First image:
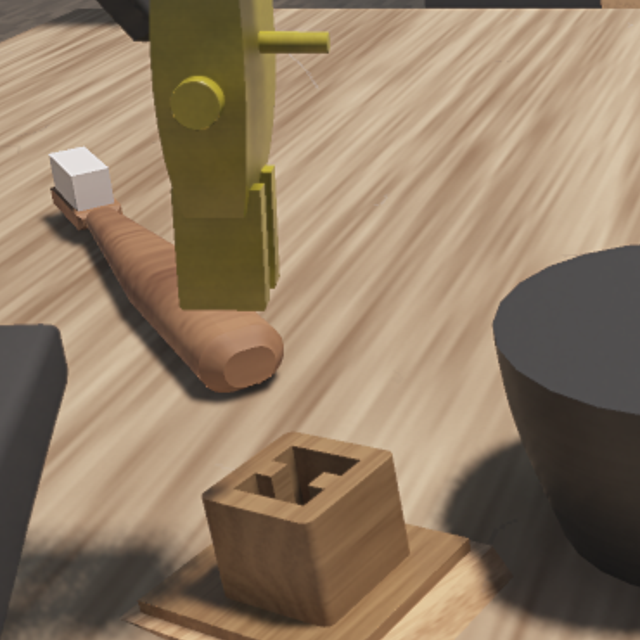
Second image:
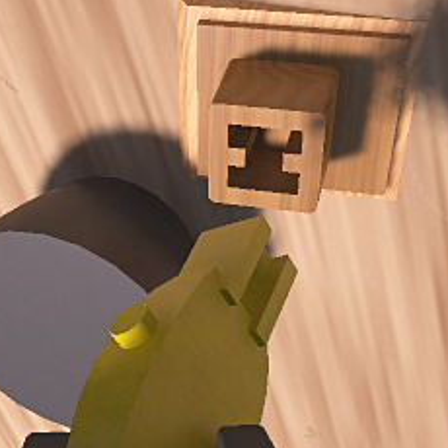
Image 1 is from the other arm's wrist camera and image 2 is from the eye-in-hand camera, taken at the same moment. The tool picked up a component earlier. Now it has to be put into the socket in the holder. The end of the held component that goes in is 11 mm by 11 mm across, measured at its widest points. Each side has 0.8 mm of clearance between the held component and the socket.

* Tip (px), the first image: (231, 295)
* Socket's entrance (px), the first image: (297, 474)
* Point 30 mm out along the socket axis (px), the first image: (254, 269)
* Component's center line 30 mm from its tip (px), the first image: (217, 64)
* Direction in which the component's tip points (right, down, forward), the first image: [0.01, 0.94, 0.34]
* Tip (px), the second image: (250, 249)
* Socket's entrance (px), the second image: (263, 160)
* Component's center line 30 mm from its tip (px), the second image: (178, 399)
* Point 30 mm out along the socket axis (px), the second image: (226, 270)
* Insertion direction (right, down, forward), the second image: [0.28, -0.71, 0.64]
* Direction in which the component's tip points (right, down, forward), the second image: [0.39, -0.74, 0.55]
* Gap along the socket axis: 27 mm
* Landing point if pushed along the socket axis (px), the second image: (282, 151)
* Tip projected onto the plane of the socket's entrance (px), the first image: (271, 477)

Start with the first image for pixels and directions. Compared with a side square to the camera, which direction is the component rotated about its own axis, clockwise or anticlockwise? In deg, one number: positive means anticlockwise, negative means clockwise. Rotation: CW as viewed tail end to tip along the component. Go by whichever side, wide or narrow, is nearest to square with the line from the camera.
-12

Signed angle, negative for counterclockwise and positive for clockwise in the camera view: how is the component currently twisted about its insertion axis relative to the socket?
-31°

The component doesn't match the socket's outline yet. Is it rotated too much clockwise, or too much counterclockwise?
It's rotated too much counterclockwise.

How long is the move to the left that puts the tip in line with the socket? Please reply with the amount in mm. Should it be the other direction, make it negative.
-4

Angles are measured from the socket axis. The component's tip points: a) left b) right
a

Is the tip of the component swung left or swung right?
It's swung left.

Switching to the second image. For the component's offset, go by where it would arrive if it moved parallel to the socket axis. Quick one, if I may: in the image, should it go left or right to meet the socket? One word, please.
left

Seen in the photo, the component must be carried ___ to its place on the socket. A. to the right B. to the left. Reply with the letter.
B

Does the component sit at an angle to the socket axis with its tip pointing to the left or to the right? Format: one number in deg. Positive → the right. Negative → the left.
6

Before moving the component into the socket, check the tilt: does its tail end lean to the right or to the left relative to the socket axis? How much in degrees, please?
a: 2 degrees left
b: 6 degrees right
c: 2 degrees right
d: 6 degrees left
d
